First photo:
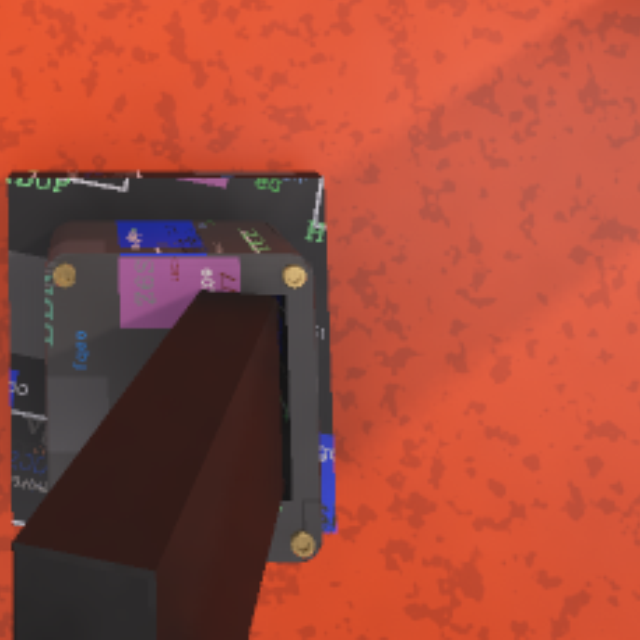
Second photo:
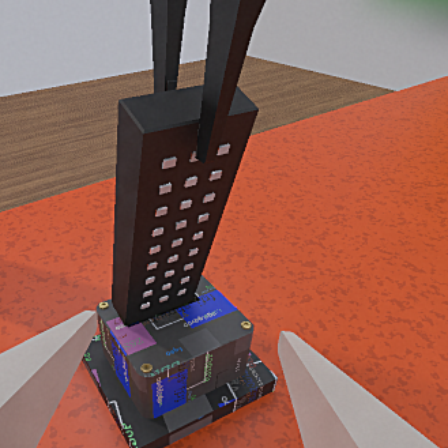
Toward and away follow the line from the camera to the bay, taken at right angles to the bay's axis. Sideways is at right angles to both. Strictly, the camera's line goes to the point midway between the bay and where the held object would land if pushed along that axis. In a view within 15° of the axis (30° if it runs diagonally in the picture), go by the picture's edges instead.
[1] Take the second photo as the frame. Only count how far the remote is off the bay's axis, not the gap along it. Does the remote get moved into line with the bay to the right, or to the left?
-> right
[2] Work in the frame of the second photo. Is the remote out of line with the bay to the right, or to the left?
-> left
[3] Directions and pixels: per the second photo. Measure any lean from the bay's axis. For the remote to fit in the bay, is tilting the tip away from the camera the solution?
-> No
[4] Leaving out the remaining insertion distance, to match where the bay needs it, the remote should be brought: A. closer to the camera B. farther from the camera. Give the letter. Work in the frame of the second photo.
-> B
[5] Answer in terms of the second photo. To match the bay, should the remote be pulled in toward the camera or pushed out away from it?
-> Pushed out
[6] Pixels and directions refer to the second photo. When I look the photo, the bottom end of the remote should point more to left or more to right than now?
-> right
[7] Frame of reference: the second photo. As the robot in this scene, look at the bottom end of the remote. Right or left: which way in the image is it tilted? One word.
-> left
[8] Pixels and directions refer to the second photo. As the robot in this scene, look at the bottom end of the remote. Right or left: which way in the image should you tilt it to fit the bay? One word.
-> right
